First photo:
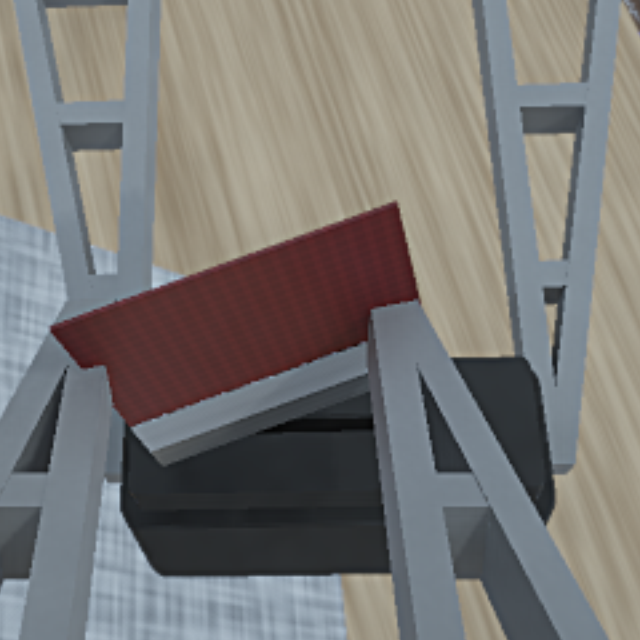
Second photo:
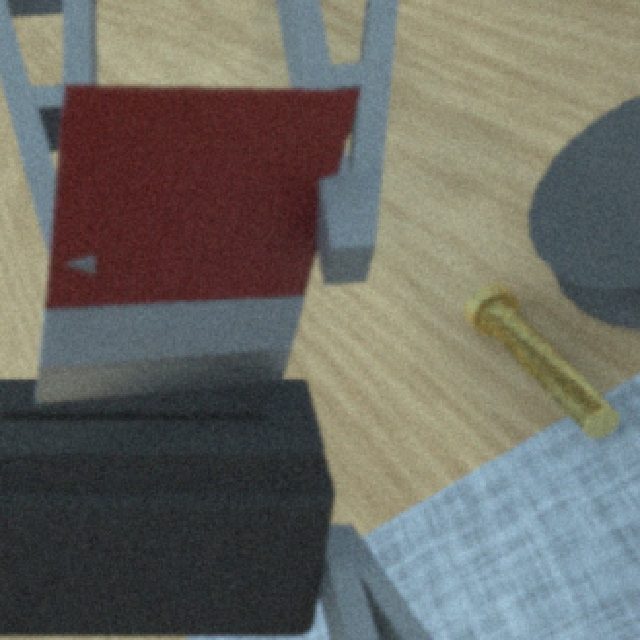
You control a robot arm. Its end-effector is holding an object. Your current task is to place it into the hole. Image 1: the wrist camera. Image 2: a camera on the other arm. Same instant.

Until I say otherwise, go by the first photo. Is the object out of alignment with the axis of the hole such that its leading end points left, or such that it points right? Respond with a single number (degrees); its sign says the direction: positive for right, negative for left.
7
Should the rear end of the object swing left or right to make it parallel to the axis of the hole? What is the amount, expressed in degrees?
7° right
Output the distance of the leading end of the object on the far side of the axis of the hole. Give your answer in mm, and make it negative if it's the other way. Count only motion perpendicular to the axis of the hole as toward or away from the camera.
0
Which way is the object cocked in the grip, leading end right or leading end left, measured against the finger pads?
Right
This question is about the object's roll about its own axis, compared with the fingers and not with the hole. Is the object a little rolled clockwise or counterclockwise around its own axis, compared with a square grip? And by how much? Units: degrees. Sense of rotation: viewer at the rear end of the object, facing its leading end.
16° counterclockwise
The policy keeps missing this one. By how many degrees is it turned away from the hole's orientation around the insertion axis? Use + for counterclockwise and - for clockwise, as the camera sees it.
16°
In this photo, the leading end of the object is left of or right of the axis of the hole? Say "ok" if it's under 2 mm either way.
Left
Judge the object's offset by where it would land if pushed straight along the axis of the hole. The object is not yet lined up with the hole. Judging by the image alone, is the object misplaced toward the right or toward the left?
Toward the left
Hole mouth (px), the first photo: (332, 423)
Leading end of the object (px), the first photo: (298, 413)
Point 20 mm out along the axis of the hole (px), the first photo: (327, 335)
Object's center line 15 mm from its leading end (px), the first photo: (265, 347)
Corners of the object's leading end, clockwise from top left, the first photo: (166, 458), (428, 362), (430, 368), (168, 464)
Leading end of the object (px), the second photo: (163, 389)
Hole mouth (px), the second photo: (134, 414)
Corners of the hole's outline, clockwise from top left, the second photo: (4, 410), (264, 410), (265, 417), (2, 417)
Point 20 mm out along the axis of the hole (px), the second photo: (134, 229)
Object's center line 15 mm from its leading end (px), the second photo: (189, 252)
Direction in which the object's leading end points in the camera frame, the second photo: [-0.13, 0.83, 0.54]
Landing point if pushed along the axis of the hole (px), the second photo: (163, 414)
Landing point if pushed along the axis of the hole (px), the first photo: (299, 424)
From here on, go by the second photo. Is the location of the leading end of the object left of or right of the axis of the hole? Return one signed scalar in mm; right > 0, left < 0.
3
